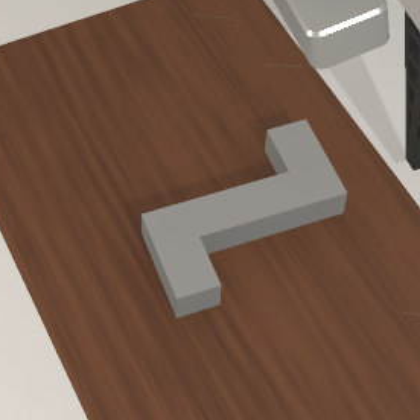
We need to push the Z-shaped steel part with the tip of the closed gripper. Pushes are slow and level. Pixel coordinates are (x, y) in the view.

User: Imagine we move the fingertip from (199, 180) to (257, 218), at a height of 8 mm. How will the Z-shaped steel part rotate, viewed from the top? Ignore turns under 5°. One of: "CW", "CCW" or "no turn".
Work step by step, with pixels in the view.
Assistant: In the view, it goes mostly right.
The center of mass is at (244, 213).
The push's line passes through the center of mass.
Pushing right, through the center of mass, slides it with almost no turn.
Answer: no turn
